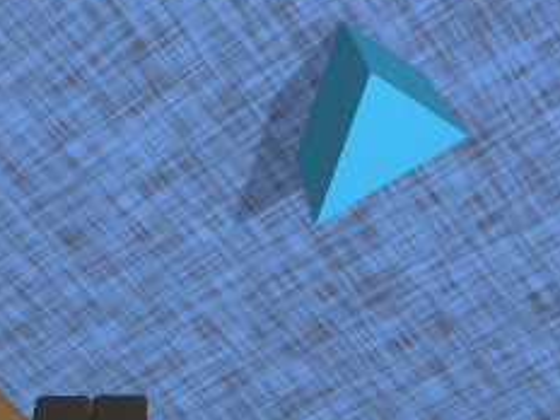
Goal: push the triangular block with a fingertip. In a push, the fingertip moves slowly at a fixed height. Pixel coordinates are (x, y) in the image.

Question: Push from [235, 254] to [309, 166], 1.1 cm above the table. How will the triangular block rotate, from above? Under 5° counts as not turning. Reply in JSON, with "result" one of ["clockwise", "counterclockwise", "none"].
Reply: {"result": "none"}
